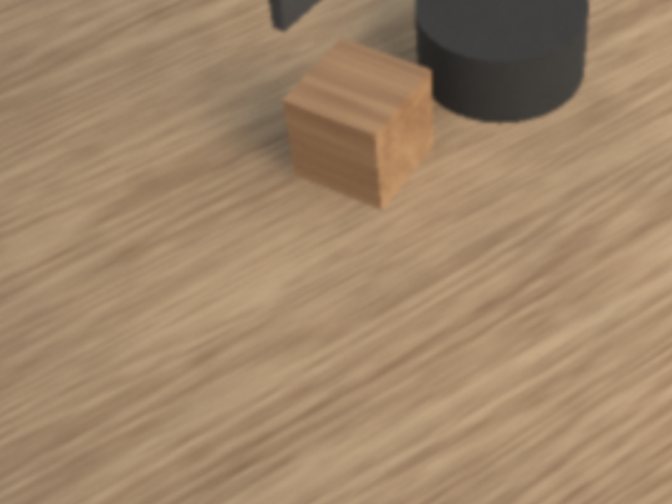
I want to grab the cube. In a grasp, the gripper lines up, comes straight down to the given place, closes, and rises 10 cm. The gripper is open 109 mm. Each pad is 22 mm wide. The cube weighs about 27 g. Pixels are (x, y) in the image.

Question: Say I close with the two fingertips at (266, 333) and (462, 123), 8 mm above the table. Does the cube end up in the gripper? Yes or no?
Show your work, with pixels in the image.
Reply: Way in: clear.
The fingers overlap it by 27 mm from their tips.
They only catch its edge, so the first finger pushes it aside.
Answer: No
